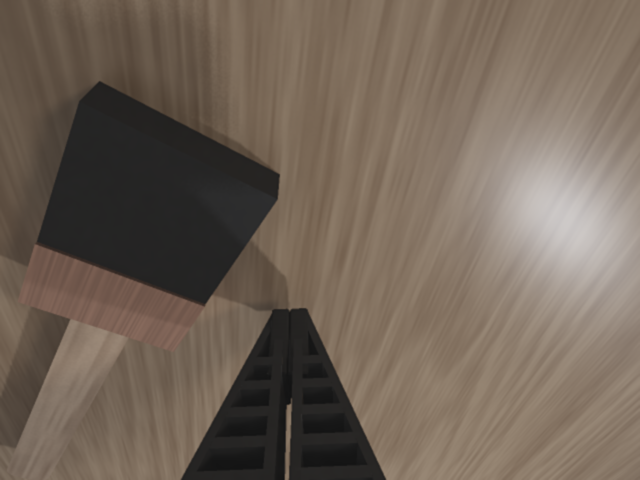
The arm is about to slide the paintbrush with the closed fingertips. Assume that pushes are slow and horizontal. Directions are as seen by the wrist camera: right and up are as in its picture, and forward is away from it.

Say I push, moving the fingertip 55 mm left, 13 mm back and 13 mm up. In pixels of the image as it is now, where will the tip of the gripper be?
(108, 289)

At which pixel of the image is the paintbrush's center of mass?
(102, 323)

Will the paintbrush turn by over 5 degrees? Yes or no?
Yes

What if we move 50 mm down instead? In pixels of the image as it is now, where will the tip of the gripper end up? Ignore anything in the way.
(291, 476)
